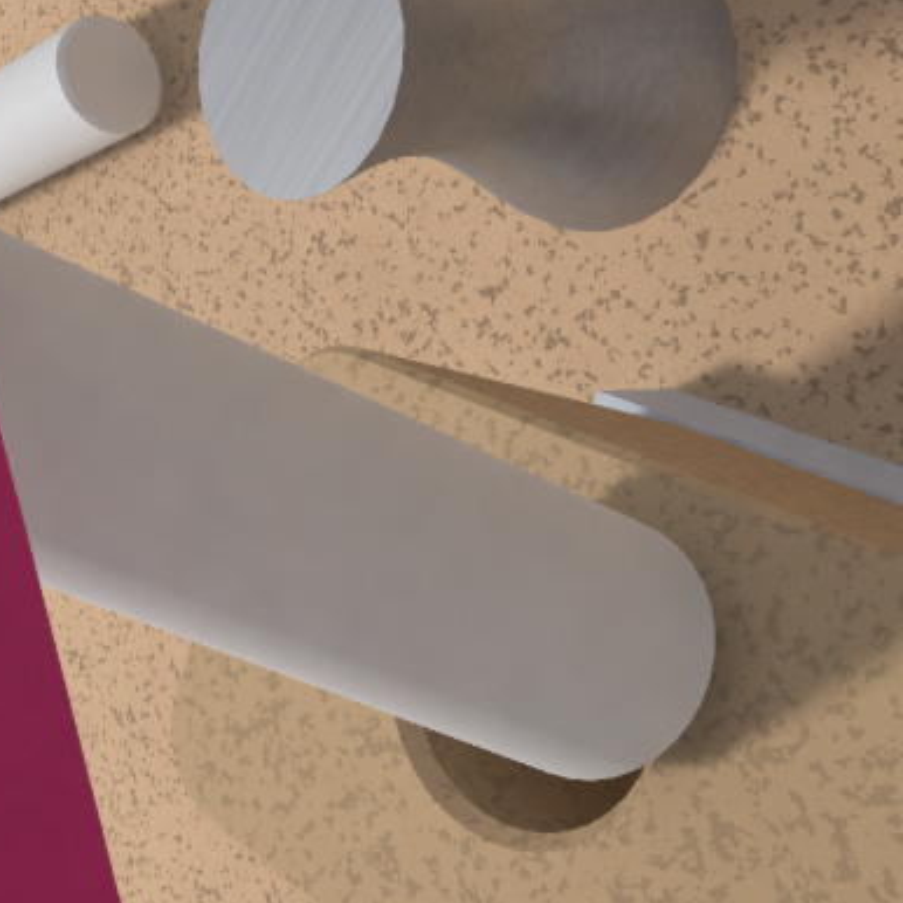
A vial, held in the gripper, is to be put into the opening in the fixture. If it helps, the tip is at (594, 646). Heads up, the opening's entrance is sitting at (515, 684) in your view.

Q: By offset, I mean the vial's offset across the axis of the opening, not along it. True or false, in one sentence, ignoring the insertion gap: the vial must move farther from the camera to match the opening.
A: True, it must move farther from the camera.

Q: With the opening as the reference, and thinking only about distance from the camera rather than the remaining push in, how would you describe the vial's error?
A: Closer to the camera than the target

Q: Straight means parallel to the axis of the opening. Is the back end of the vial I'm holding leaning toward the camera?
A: No.

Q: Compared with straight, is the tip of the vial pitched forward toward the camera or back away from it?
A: The tip is pitched forward toward the camera.

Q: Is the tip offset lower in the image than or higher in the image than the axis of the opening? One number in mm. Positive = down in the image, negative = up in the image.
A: -5.0

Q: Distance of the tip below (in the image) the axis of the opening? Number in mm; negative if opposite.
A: -5.0

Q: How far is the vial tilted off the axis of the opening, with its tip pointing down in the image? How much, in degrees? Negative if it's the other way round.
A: 10

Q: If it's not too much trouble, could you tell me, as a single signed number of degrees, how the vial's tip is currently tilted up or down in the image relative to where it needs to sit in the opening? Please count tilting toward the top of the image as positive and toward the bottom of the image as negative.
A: -10°

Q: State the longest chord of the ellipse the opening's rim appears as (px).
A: 289 px

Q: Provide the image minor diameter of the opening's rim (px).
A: 238 px

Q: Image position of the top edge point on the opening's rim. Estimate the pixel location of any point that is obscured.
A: (522, 544)

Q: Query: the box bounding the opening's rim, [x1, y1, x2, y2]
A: [403, 544, 645, 830]

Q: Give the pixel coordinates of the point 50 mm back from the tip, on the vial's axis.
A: (229, 496)

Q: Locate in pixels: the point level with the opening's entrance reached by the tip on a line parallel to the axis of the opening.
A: (608, 649)
